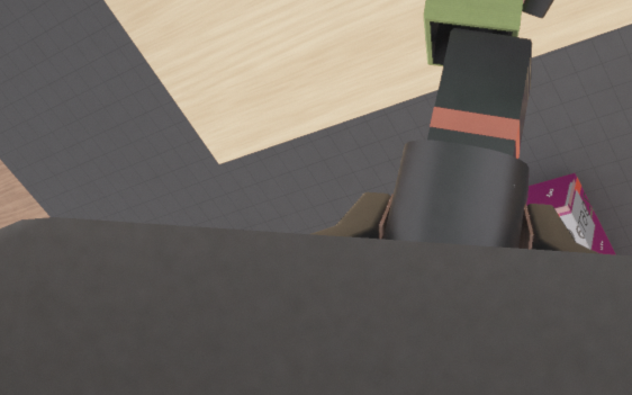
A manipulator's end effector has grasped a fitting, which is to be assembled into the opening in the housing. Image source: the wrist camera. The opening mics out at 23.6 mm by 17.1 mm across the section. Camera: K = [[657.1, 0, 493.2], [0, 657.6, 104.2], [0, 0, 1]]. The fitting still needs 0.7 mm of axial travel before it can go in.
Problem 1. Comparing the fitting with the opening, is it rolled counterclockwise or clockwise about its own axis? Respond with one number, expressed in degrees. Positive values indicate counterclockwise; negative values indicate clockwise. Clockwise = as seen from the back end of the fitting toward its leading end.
+6
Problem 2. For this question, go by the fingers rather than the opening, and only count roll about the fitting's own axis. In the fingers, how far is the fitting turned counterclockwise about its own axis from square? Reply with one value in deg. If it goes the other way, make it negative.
+6
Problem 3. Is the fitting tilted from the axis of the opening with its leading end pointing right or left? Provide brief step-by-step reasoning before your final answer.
Leading end at (494, 54)
30 mm back along its center line: (469, 187)
If it were straight, that would be at (479, 188)
The difference has a component of 9.9 px left
At about 4.84 px/mm, that's 9.9 / 4.84 = 2.0 mm
Its back end leans asin(2.0 / 30) = 4° that way, so its leading end points right
Final answer: Right
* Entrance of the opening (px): (469, 49)
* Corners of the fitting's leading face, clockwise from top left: (454, 27), (531, 39), (529, 78), (463, 68)
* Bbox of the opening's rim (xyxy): [429, 21, 512, 72]
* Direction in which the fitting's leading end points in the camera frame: [0.17, -0.93, 0.31]
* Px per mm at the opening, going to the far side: 1.8
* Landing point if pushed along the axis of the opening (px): (494, 51)
